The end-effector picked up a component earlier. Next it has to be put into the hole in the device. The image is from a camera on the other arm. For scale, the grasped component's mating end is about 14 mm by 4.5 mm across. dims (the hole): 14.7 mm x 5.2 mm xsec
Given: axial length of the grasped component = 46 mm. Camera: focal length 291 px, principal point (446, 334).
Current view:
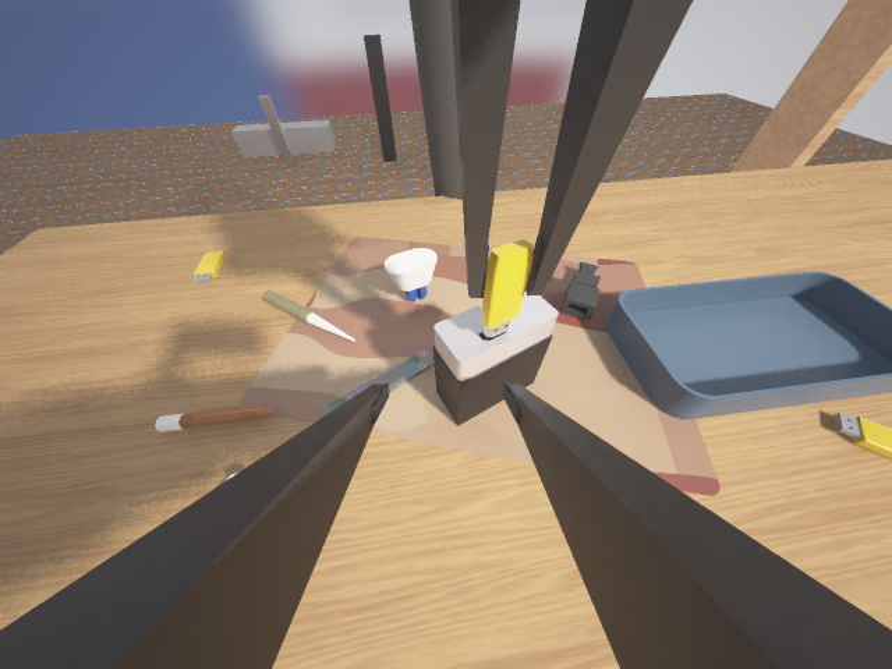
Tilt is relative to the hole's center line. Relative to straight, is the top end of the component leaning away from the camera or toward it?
It leans 3 degrees away from the camera.

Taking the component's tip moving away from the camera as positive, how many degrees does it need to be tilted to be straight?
3°

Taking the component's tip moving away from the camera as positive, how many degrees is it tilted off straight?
-3°

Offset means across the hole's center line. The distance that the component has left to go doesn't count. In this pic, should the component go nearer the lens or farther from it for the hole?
Farther

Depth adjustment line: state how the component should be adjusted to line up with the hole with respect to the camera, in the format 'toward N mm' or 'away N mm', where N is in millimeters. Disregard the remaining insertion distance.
away 1.7 mm

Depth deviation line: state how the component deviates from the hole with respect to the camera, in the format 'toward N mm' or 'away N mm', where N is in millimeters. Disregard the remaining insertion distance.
toward 1.7 mm

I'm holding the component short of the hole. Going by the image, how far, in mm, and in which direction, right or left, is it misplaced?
1.6 mm, right

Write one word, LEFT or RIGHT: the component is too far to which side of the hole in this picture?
RIGHT

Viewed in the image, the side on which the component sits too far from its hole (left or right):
Right
